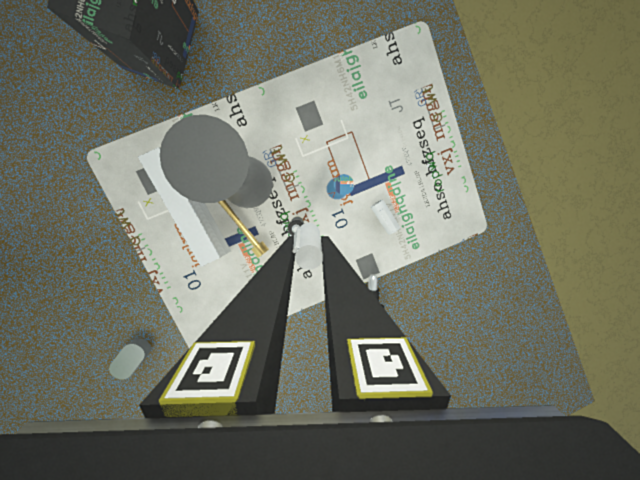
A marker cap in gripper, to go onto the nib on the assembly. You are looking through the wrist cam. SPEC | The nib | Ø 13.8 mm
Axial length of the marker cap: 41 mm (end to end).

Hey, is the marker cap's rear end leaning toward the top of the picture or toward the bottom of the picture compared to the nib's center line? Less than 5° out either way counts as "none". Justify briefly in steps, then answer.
Leading end at x=308, y=233
30 mm back along its center line: x=309, y=249
If it were straight, that would be at x=310, y=237
The difference has a component of 12.6 px toward the bottom of the picture
At about 1.51 px/mm, that's 12.6 / 1.51 = 8.3 mm
Its rear end leans asin(8.3 / 30) = 16° that way, so its leading end points toward the top of the picture
So: Down

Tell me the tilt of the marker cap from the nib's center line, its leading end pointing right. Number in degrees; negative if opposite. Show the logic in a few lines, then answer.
Leading end at x=308, y=233
30 mm back along its center line: x=309, y=249
If it were straight, that would be at x=310, y=237
The difference has a component of 1.7 px left
At about 1.53 px/mm, that's 1.7 / 1.53 = 1.1 mm
Its rear end leans asin(1.1 / 30) = 2° that way, so its leading end points right
So: 2

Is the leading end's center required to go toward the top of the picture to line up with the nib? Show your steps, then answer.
Leading end at x=308, y=233, nib at x=296, y=229
Gap along the axis ≈ 2.8 mm
Pushed straight on, it lands at x=308, y=232
Its miss has a component of 3.6 px toward the bottom of the picture
Scale that way ≈ 1.27 px/mm
Offset = 3.6 / 1.27 = 2.8 mm
So: Yes

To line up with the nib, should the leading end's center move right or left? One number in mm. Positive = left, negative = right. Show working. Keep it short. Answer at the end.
Leading end at x=308, y=233, nib at x=296, y=229
Gap along the axis ≈ 2.8 mm
Pushed straight on, it lands at x=308, y=232
Its miss has a component of 12.6 px right
Scale that way ≈ 1.27 px/mm
Offset = 12.6 / 1.27 = 9.9 mm
So: 9.9
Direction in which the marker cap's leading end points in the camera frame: [-0.05, -0.39, 0.92]
